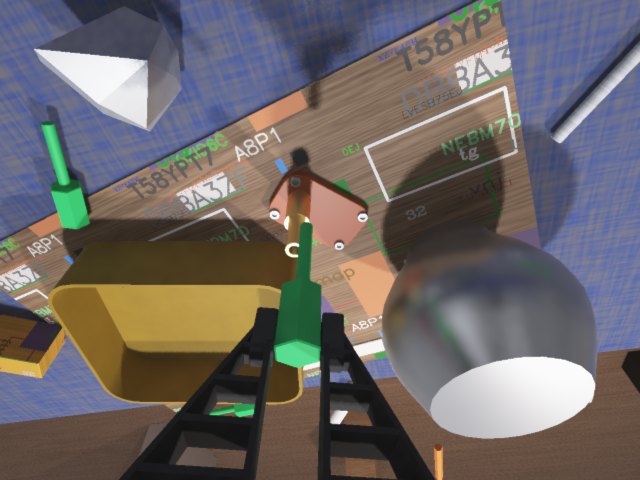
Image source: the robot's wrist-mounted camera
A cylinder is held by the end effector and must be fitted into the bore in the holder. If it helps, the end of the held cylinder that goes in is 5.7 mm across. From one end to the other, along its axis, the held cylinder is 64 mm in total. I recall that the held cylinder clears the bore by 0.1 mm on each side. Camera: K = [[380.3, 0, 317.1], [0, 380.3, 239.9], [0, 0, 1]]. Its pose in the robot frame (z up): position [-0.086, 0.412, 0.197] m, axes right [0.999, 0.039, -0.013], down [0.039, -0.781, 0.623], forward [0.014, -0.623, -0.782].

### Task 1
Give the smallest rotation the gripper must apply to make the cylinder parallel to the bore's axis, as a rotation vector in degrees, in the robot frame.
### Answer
[-3, 0, 0]

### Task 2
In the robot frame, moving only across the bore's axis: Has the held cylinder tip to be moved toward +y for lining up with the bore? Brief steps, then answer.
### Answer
Move to the right ≈ -4.8 mm, along [1.00, -0.05, 0.00]
Move further from the camera ≈ 22.5 mm, along [-0.05, -1.00, 0.00]
y: -4.8 × -0.05 + 22.5 × -1.0 = -22.3 mm
Answer: No

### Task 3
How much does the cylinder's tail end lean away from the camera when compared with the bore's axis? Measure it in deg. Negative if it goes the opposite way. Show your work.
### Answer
If it were straight, the cylinder would be seen about 37° from end-on
It's seen about 40° from end-on
Its tail end leans 40 - 37 = 3° further from the camera, so its tip points nearer to the camera
Answer: 3

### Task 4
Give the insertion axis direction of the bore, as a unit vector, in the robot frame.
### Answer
[0.00, 0.00, -1.00]

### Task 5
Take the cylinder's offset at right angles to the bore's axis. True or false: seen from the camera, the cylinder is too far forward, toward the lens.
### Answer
True

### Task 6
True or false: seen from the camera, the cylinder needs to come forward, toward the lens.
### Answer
False

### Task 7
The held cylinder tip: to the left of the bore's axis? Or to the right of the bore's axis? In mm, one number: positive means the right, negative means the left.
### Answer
4.8

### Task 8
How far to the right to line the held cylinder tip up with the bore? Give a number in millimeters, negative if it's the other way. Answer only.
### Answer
-4.8

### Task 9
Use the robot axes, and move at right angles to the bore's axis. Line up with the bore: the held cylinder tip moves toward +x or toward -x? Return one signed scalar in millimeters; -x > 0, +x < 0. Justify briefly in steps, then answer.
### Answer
Move to the right ≈ -4.8 mm, along [1.00, -0.05, 0.00]
Move further from the camera ≈ 22.5 mm, along [-0.05, -1.00, 0.00]
x: -4.8 × 1.0 + 22.5 × -0.05 = -5.9 mm
Answer: 5.9
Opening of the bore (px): [294, 250]
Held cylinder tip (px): [306, 226]
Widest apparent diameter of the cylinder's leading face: 13 px
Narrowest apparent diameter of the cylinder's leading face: 10 px
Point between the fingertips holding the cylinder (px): [300, 318]
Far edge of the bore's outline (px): [294, 254]
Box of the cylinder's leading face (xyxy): [300, 221, 312, 231]
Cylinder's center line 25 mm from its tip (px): [303, 267]
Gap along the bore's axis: 9.8 mm
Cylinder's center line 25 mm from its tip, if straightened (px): [304, 264]
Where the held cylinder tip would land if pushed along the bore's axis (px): [307, 214]
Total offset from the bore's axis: 23.0 mm
